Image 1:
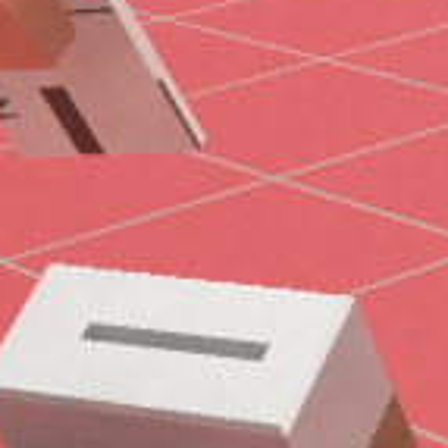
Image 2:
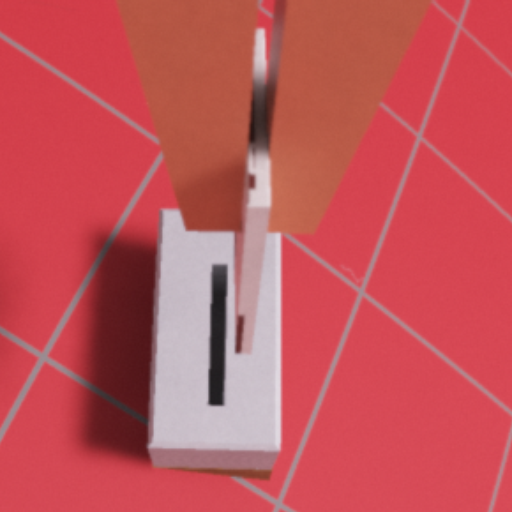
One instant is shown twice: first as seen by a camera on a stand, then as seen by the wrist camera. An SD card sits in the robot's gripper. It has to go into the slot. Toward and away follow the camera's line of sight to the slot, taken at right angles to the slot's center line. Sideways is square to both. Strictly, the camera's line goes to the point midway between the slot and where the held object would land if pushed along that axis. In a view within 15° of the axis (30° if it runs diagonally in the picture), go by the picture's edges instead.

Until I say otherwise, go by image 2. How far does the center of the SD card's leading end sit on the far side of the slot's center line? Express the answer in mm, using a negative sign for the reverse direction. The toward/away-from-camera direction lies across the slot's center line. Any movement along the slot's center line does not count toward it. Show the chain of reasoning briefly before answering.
Image 2: leading end at (242, 272), slot at (218, 332)
Image 1: leading end at (113, 149), slot at (174, 341)
Let g be the gap along the axis, d the offset away from image 2's camera, and s the offset to the right in image 2
s ≈ 2.8 mm
In image 2 it looks 8.1 mm out along the axis: 0.33 g + 0.94 d - 0.03 s = 8.1
In image 1 it looks 21.9 mm out along the axis: 0.73 g + 0.5 d + 0.47 s = 21.9
Solving: g = 29.3 mm, d = -1.6 mm
So: -1.6
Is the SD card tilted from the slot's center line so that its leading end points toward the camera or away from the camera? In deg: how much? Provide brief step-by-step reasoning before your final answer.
Leading end at (242, 272)
30 mm back along its center line: (255, 121)
If it were straight, that would be at (255, 153)
The difference has a component of 33.0 px away from the camera
At about 8.31 px/mm, that's 33.0 / 8.31 = 4.0 mm
Its back end leans asin(4.0 / 30) = 8° that way, so its leading end points toward the camera
So: 8 degrees toward
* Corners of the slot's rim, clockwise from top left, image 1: (89, 321), (271, 343), (261, 361), (79, 339)
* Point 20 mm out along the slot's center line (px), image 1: (117, 223)
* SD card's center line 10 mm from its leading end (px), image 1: (71, 82)
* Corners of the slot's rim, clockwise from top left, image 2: (211, 263), (227, 264), (224, 406), (207, 405)
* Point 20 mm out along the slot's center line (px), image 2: (220, 286)
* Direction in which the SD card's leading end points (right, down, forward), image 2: [-0.02, 0.34, 0.94]
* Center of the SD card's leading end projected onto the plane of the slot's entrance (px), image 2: (234, 342)
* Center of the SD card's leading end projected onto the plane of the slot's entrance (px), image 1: (195, 326)
